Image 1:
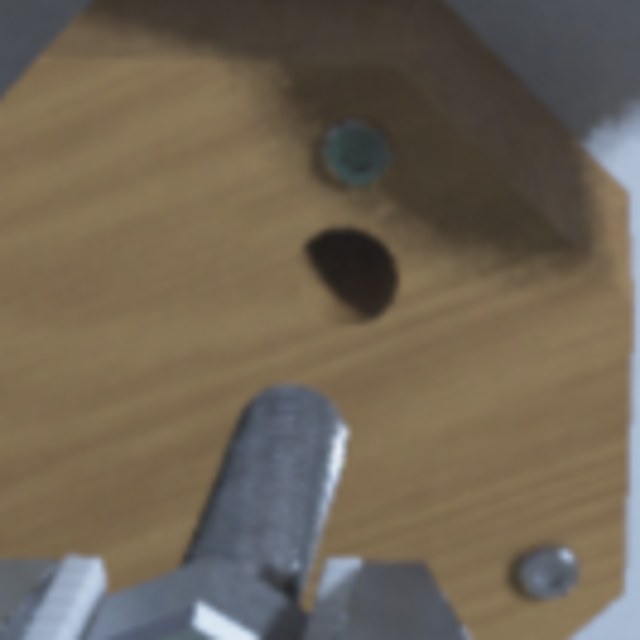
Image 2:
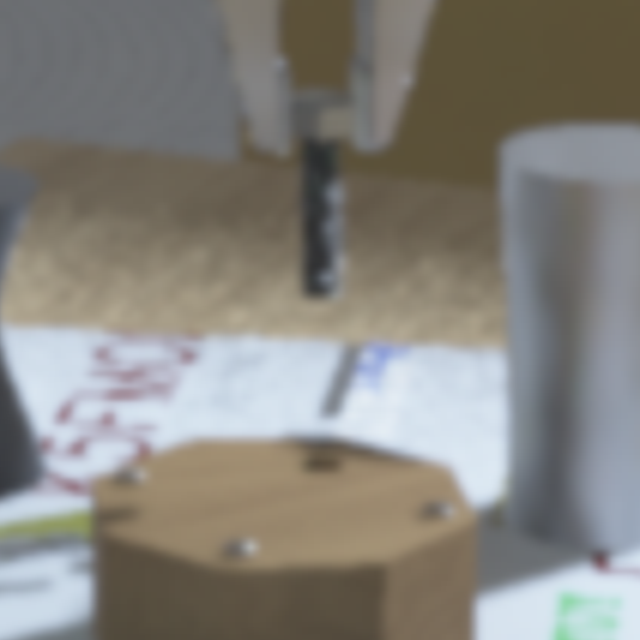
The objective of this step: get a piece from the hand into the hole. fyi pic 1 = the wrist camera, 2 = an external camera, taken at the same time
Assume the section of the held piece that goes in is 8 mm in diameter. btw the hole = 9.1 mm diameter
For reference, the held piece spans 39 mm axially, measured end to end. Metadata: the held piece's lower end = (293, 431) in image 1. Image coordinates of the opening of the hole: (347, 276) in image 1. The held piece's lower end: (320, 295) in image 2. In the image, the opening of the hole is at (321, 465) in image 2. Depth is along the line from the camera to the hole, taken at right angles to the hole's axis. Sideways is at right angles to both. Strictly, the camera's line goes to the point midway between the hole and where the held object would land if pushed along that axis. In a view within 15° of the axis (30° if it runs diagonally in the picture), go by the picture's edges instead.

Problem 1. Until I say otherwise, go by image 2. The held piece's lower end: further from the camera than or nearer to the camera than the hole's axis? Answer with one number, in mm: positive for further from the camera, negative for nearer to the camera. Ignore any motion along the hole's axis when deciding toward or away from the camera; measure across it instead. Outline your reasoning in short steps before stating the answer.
Image 2: tip at (320, 295), hole at (321, 465)
Image 1: tip at (293, 431), hole at (347, 276)
Let g be the gap along the axis, d the offset away from image 2's camera, and s the offset to the right in image 2
s ≈ -0.4 mm
In image 2 it looks 32.5 mm out along the axis: 0.94 g + 0.34 d = 32.5
In image 1 it looks 11.8 mm out along the axis: 0.36 g - 0.92 d - 0.17 s = 11.8
Solving: g = 34.3 mm, d = 0.7 mm
Answer: 0.7
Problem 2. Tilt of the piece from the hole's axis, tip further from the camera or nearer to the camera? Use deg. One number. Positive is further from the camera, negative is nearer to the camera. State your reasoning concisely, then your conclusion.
If it were straight, the piece would be seen about 73° from end-on
It's seen about 73° from end-on
Its back end leans 73 - 73 = 0°
Answer: 0
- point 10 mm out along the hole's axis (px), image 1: (334, 318)
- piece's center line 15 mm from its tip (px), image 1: (261, 524)
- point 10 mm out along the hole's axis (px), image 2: (321, 416)
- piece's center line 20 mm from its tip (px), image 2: (320, 195)
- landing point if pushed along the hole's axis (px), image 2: (319, 464)
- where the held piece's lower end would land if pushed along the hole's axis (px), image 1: (342, 269)
